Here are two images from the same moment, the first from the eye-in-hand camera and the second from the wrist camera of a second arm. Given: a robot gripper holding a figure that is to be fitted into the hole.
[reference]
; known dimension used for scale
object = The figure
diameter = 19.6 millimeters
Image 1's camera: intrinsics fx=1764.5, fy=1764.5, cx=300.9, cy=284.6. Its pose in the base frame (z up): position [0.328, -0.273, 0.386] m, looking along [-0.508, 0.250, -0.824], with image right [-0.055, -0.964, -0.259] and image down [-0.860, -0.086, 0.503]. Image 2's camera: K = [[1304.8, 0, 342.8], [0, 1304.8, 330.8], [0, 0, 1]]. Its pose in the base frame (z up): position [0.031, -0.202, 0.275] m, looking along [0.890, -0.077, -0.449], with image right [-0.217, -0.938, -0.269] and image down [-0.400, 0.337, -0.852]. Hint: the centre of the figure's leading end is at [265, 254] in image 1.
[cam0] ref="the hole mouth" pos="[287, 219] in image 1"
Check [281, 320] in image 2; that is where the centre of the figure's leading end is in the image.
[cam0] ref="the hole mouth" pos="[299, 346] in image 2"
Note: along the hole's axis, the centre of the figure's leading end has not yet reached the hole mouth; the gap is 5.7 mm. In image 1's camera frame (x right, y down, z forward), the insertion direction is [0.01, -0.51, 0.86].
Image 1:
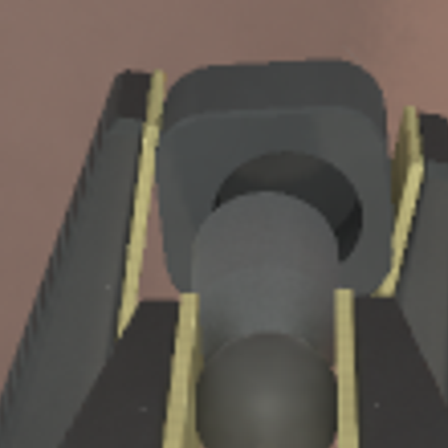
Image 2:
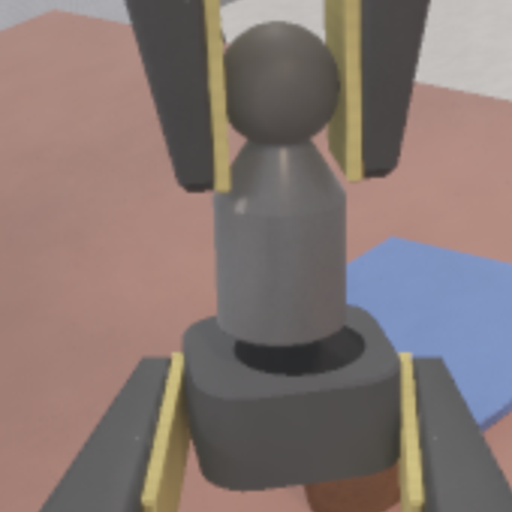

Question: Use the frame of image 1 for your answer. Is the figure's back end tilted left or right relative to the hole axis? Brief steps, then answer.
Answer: Leading end at [265, 254]
30 mm back along its center line: [266, 377]
If it were straight, that would be at [259, 378]
The difference has a component of 6.9 px right
At about 8.32 px/mm, that's 6.9 / 8.32 = 0.8 mm
Its back end leans asin(0.8 / 30) = 2° that way, so its leading end points left
Answer: right
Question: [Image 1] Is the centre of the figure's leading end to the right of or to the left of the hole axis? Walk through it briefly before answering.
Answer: Leading end at [265, 254], hole at [287, 219]
Gap along the axis ≈ 5.7 mm
Pushed straight in, it lands at [266, 234]
Its miss has a component of 20.2 px left
Scale that way ≈ 7.29 px/mm
Offset = 20.2 / 7.29 = 2.8 mm
Answer: left
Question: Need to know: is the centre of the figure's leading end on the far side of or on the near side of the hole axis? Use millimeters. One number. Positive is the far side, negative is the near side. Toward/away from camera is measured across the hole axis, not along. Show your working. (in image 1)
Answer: Image 1: leading end at [265, 254], hole at [287, 219]
Image 2: leading end at [281, 320], hole at [299, 346]
Let g be the gap along the axis, d the offset away from image 1's camera, and s the offset to the right in image 1
s ≈ -2.8 mm
In image 1 it looks 4.9 mm out along the axis: 0.48 g + 0.88 d + 0.01 s = 4.9
In image 2 it looks 4.0 mm out along the axis: 0.91 g - 0.42 d + 0.03 s = 4.0
Solving: g = 5.7 mm, d = 2.5 mm
Answer: 2.5
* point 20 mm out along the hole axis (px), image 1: [285, 294]
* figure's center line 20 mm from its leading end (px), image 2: [279, 195]
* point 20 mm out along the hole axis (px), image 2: [294, 225]
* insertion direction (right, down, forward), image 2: [0.02, 0.91, 0.41]
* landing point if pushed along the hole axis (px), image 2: [283, 354]
